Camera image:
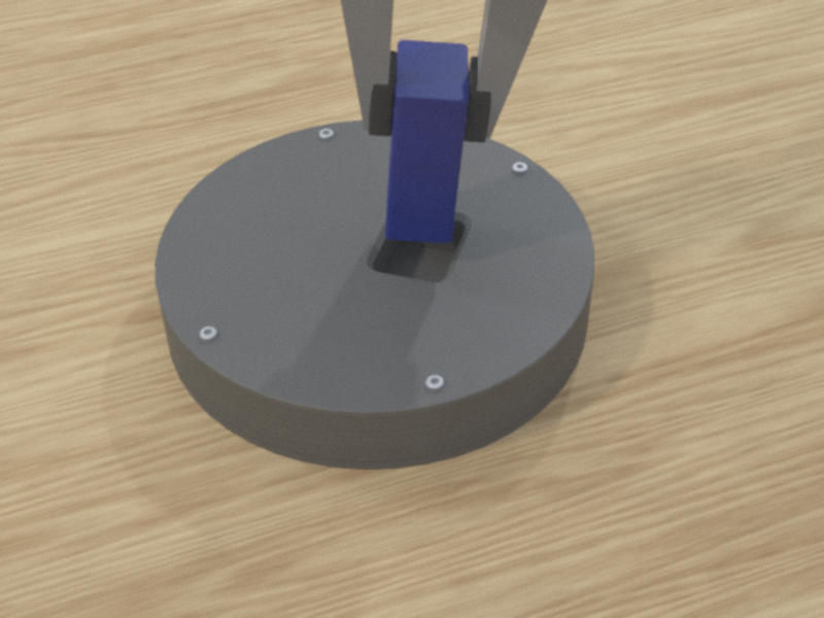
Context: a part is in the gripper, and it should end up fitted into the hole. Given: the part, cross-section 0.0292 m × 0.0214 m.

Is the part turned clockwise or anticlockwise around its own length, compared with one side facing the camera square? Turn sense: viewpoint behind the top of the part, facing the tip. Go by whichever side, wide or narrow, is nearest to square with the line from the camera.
Anticlockwise

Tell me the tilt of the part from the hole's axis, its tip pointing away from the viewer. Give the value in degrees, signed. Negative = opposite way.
+2

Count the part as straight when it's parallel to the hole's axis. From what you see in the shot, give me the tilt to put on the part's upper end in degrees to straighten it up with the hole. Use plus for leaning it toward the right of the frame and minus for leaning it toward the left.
-5°

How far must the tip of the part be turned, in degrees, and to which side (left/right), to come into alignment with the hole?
5 degrees, right

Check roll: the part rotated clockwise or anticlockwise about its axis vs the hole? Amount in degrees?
Anticlockwise, 16°

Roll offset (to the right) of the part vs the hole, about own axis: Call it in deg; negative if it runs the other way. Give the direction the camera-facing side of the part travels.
+16

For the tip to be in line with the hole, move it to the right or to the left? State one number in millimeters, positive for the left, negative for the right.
-0.2
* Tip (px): (419, 211)
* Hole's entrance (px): (420, 241)
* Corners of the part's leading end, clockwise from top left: (387, 180), (451, 184), (451, 243), (384, 239)
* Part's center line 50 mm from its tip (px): (431, 85)
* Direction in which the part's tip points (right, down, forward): [-0.07, 0.70, 0.71]
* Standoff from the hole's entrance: 13.0 mm
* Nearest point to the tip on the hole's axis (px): (419, 211)
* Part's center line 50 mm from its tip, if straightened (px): (417, 82)
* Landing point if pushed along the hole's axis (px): (419, 241)
